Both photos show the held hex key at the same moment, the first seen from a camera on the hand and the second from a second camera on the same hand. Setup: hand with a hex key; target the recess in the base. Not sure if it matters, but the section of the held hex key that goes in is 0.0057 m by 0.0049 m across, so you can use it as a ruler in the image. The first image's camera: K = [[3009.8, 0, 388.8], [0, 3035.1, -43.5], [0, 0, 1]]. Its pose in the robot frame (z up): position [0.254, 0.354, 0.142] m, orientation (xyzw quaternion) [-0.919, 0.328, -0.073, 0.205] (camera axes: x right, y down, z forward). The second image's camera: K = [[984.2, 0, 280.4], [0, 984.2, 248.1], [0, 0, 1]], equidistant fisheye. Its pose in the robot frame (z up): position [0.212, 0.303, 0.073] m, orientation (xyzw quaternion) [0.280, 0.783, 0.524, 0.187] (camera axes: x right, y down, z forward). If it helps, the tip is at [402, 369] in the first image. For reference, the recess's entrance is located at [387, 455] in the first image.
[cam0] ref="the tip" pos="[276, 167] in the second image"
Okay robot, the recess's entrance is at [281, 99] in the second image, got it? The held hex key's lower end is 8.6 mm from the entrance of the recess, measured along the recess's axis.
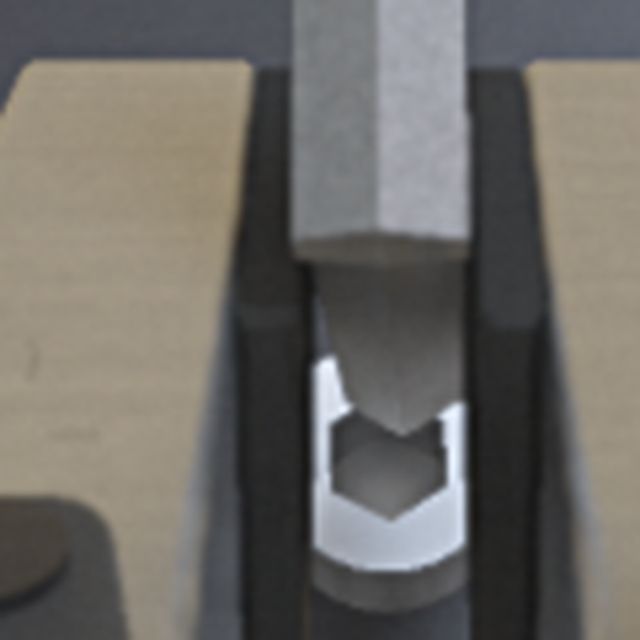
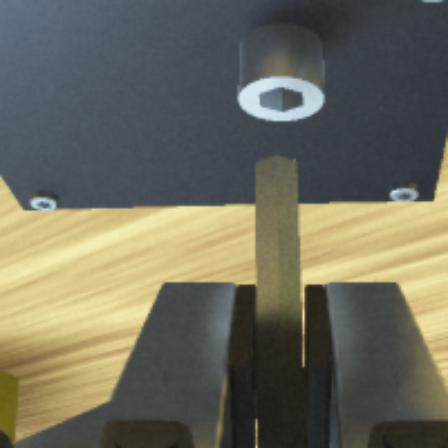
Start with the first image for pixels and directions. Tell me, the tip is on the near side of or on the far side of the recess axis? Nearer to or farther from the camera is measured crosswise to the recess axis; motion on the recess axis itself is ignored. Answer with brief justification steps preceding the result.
The first image: tip at [402, 369], recess at [387, 455]
The second image: tip at [276, 167], recess at [281, 99]
Let g be the gap along the axis, d the offset away from the first image's camera, and s the offset to the right in the first image
s ≈ 0.6 mm
In the first image it looks 3.5 mm out along the axis: 0.27 g + 0.96 d - 0.01 s = 3.5
In the second image it looks 8.0 mm out along the axis: 0.86 g + 0.52 d = 8.0
Solving: g = 8.5 mm, d = 1.2 mm
Answer: far side
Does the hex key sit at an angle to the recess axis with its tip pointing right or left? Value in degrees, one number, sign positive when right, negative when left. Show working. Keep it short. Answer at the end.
Tip at [402, 369]
30 mm back along its center line: [388, 231]
If it were straight, that would be at [405, 96]
The difference has a component of 16.6 px left
At about 30.18 px/mm, that's 16.6 / 30.18 = 0.6 mm
Its tail end leans asin(0.6 / 30) = 1° that way, so its tip points right
Answer: 1
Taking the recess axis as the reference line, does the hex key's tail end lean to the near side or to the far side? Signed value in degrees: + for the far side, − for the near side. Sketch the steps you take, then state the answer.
If it were straight, the hex key would be seen about 17° from end-on
It's seen about 9° from end-on
Its tail end leans 17 - 9 = 8° to the near side, so its tip points to the far side
Answer: -8
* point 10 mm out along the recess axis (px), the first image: [387, 388]
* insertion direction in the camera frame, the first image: [0.00, 0.42, 0.91]
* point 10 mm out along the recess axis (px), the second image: [281, 172]
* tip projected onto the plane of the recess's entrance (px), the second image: [276, 105]
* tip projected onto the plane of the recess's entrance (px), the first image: [401, 427]
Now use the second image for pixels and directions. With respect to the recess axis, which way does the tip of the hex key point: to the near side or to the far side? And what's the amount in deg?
far side, 9 deg
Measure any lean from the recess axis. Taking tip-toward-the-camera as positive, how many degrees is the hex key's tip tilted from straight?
-9 degrees
